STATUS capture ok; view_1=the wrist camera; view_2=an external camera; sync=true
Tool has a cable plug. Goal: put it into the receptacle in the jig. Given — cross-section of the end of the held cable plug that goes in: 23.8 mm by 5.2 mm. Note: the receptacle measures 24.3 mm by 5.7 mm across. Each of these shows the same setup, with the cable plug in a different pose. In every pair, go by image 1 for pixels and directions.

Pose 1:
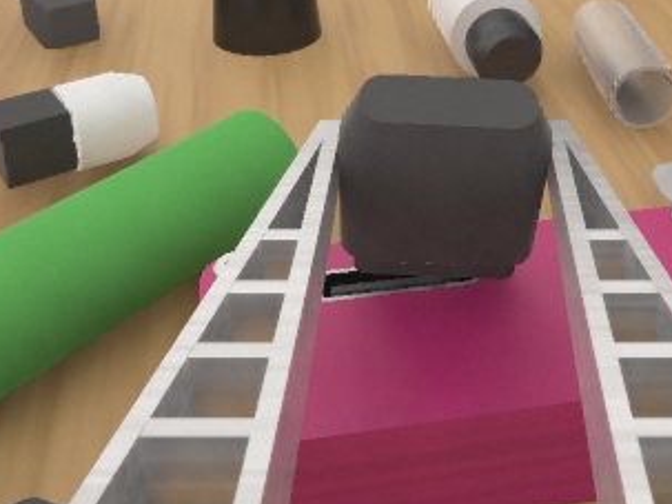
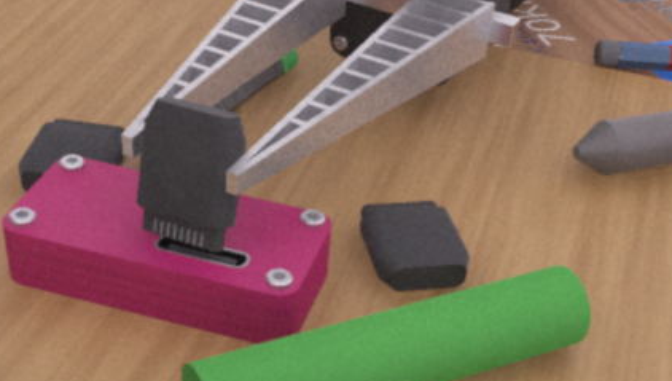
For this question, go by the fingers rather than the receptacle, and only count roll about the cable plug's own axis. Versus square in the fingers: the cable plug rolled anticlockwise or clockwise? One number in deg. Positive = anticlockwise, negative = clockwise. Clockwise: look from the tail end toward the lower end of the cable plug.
-0.6
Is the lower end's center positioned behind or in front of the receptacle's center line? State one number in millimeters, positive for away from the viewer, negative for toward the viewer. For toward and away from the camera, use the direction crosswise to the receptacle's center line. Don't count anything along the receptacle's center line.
+1
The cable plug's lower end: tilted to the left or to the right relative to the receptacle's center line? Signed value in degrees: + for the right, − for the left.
-2.9
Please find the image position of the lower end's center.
x=433, y=262

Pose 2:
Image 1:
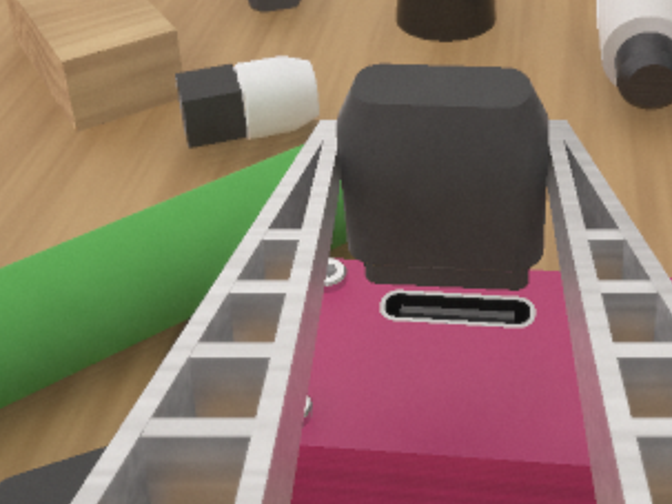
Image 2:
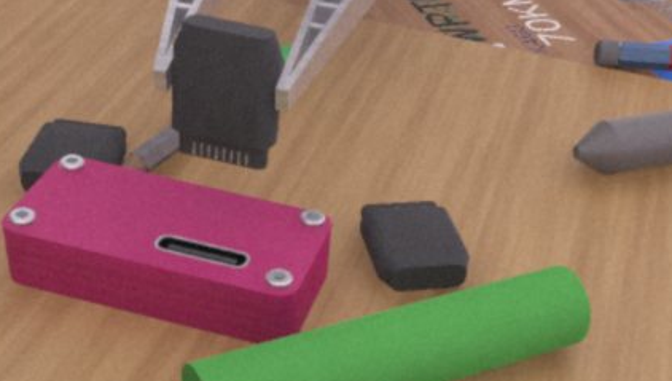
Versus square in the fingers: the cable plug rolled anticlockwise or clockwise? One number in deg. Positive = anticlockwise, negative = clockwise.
-4.7
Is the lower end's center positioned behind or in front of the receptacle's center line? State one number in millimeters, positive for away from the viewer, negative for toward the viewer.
-15
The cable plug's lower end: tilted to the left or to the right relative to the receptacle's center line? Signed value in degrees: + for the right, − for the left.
+0.7
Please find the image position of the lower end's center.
x=447, y=274

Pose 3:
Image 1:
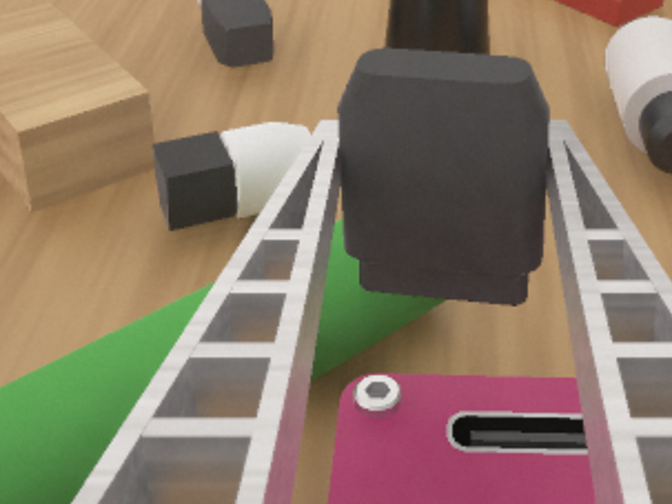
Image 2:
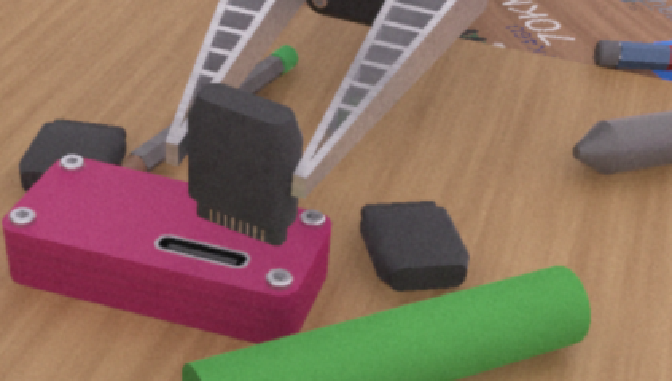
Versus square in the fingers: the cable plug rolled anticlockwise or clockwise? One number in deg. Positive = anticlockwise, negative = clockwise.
-9.2
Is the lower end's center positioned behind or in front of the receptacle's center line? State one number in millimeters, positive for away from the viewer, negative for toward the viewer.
+8
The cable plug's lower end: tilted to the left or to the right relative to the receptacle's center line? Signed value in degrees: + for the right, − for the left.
+2.1
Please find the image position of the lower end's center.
x=443, y=288
